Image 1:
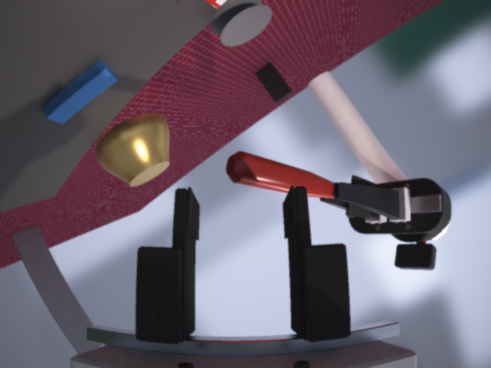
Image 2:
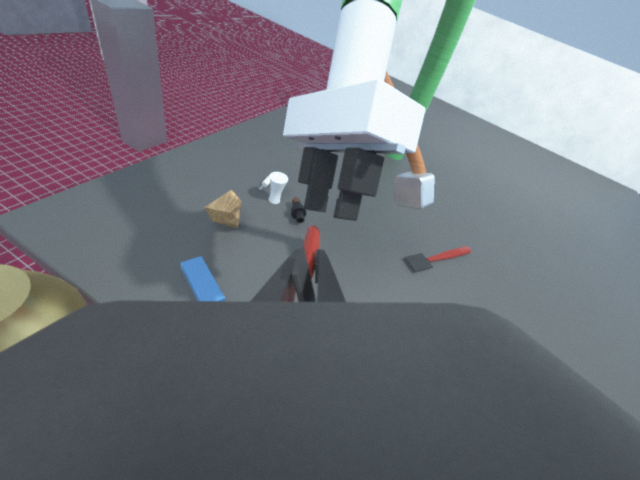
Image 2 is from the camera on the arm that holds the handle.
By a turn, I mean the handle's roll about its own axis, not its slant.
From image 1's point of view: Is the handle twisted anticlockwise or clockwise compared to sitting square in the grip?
Clockwise
